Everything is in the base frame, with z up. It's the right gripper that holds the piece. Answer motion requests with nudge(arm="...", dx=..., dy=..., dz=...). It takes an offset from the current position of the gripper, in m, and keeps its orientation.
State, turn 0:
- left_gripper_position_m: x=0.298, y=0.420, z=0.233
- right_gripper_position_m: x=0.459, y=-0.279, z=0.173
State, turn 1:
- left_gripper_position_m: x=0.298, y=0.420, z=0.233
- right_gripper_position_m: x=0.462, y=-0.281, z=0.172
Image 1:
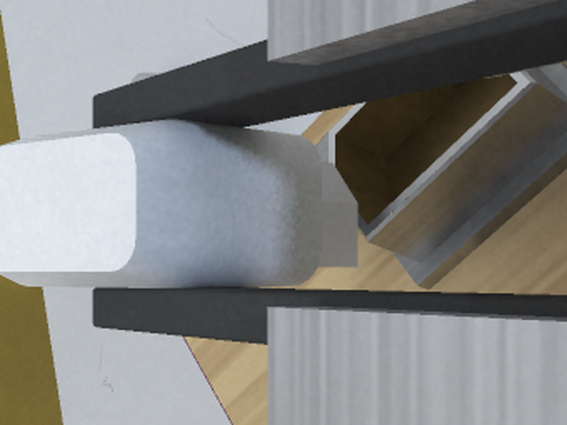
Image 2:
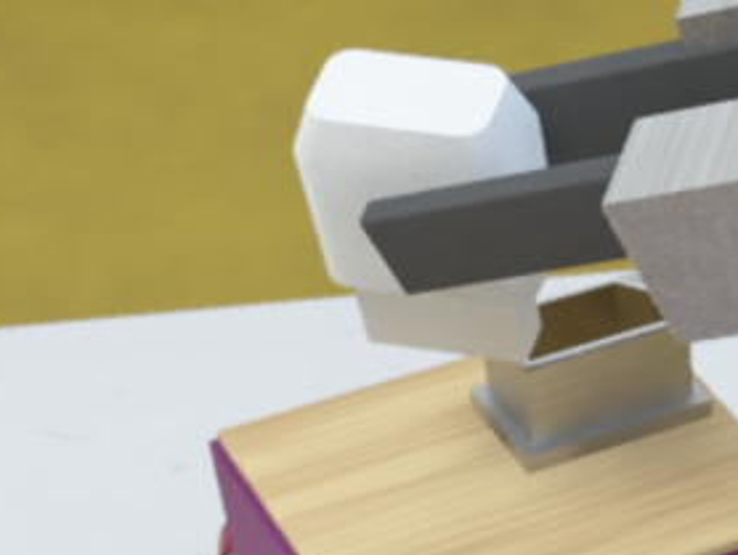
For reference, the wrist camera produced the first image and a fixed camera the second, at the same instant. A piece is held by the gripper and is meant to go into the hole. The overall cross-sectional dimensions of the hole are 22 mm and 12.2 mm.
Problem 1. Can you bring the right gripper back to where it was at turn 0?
nudge(arm="right", dx=-0.003, dy=0.002, dz=0.001)
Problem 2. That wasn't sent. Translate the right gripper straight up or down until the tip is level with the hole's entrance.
nudge(arm="right", dx=0.000, dy=0.000, dz=-0.004)
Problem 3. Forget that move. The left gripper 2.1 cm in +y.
nudge(arm="left", dx=0.000, dy=0.021, dz=0.000)
